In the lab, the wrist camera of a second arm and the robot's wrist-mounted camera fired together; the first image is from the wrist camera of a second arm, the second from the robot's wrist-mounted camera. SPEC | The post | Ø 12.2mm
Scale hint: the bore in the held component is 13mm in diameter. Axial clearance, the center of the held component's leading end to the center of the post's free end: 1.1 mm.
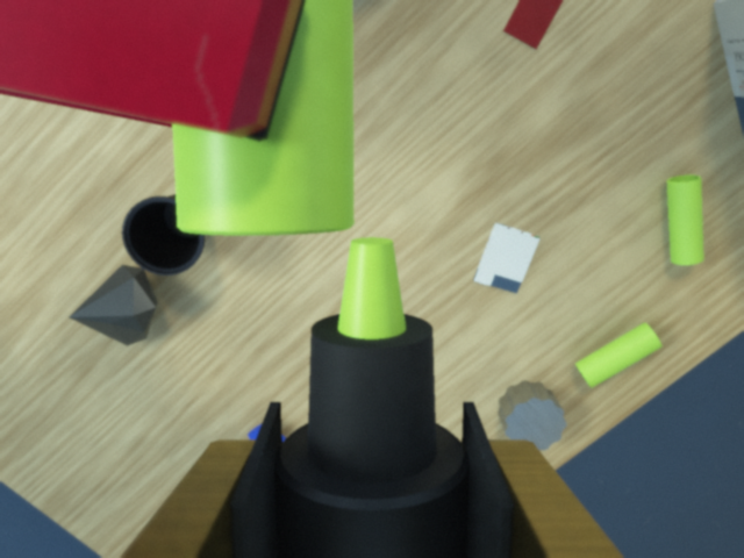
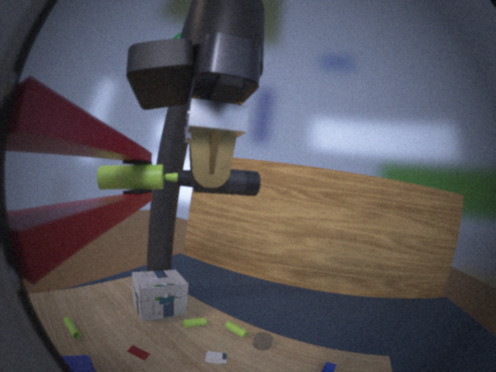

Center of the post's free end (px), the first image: (372, 240)
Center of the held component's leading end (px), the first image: (267, 228)
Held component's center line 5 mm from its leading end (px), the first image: (266, 169)
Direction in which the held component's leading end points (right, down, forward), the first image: [0.00, 0.99, 0.16]
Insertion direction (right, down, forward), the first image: [0.00, 0.97, 0.23]
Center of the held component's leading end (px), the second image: (162, 176)
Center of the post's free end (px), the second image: (165, 176)
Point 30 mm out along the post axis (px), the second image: (123, 173)
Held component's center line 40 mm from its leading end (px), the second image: (103, 177)
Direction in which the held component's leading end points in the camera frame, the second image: [0.94, -0.01, 0.34]
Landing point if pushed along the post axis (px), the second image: (164, 176)
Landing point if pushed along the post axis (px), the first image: (268, 240)
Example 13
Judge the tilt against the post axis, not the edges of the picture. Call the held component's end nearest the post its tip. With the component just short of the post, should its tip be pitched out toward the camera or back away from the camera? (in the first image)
Back away from the camera
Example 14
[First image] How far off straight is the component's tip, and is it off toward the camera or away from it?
4.5°, toward the camera
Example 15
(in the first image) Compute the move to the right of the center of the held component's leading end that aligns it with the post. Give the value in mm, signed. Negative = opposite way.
9.0
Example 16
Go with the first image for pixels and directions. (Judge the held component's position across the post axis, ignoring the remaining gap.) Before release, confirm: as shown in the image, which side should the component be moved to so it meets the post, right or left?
Right
